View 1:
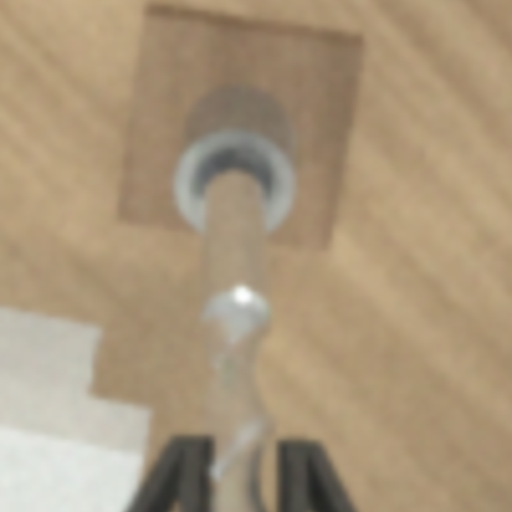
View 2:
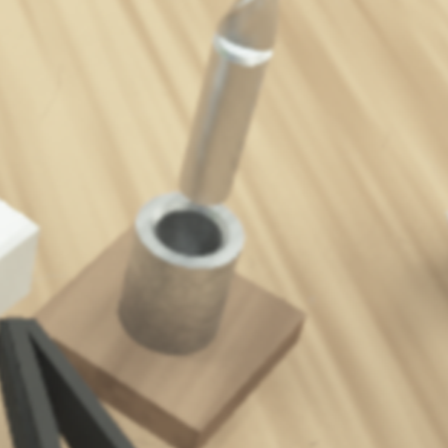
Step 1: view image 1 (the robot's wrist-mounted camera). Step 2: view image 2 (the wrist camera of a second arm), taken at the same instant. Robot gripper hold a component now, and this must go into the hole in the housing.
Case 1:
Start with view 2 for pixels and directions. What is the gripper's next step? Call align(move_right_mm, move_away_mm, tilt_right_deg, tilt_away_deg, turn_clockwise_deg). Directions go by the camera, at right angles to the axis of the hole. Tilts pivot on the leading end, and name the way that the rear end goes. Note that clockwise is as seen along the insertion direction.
align(-0.5, -1.5, -1, 6, 0)
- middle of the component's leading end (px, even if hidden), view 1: (233, 196)
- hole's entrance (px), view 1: (234, 186)
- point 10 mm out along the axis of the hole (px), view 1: (232, 215)
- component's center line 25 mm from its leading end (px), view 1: (236, 298)
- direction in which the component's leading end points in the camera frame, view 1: [-0.06, -0.50, 0.86]
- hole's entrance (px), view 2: (189, 229)
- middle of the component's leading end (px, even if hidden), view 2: (203, 189)
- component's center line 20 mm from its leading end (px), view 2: (229, 94)
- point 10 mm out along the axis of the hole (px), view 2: (202, 180)
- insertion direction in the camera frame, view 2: [-0.02, 0.74, 0.67]
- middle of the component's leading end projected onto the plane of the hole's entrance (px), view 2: (194, 223)
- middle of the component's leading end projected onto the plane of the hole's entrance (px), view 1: (235, 176)
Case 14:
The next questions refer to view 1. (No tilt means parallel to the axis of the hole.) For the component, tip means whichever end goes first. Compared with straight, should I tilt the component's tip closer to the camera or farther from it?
Farther from the camera.
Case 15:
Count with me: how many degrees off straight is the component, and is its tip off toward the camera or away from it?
5.8 degrees, toward the camera.
